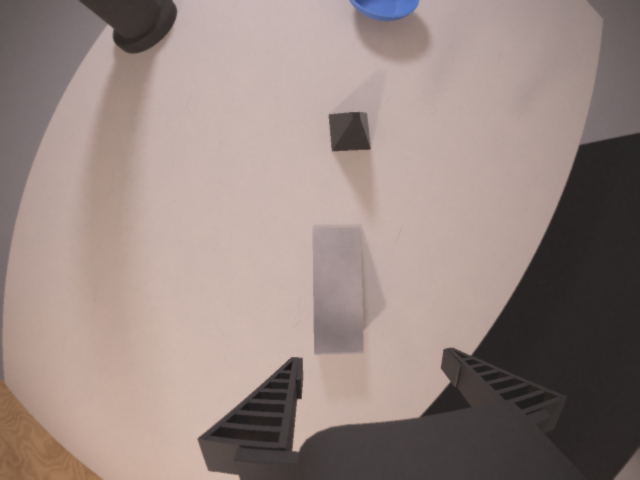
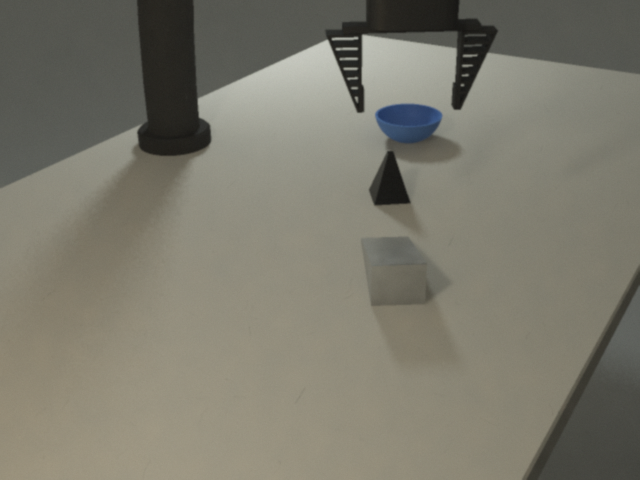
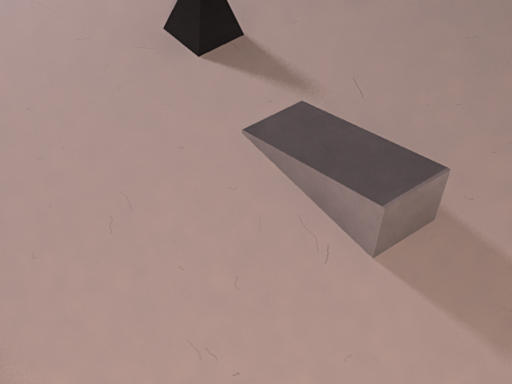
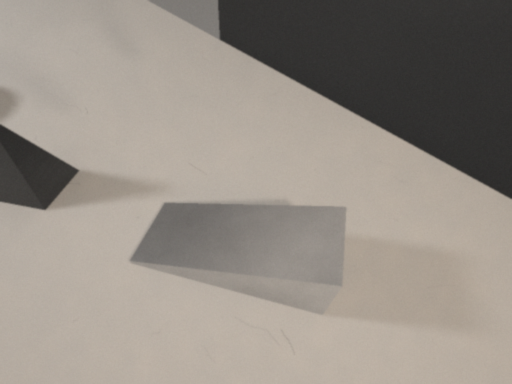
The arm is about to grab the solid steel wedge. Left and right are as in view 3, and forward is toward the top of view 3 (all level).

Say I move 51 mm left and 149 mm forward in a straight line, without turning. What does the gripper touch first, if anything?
Nothing
